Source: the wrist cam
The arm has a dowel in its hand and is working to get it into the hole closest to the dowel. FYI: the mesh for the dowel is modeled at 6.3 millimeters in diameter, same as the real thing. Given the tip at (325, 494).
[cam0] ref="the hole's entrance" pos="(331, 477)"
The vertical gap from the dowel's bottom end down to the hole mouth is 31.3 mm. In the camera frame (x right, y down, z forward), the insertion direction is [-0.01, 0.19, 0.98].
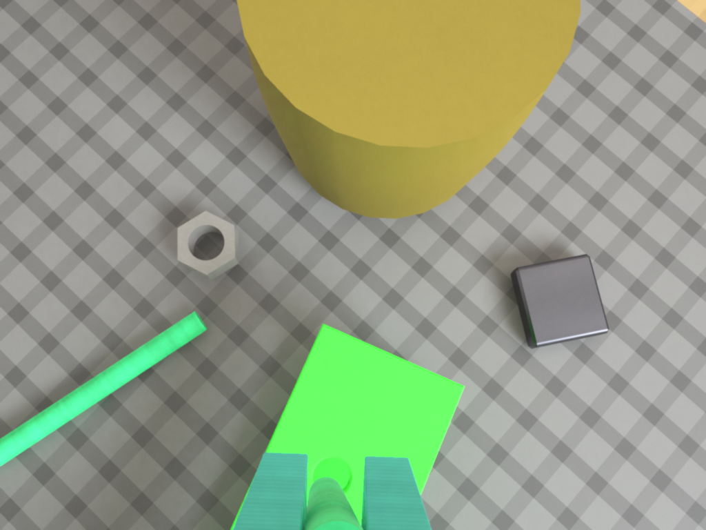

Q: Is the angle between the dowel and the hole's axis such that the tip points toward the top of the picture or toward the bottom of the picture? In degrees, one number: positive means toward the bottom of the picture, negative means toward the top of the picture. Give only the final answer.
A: 2
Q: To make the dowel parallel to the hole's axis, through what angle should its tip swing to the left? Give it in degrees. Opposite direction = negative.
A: -2
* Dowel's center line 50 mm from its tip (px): (331, 529)
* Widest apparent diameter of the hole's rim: 38 px
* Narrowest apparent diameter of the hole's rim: 37 px
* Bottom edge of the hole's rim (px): (331, 496)
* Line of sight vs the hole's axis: 5°
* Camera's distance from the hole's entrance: 16.9 cm
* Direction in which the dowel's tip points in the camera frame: [-0.04, 0.23, 0.97]
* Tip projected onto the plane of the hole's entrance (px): (328, 478)
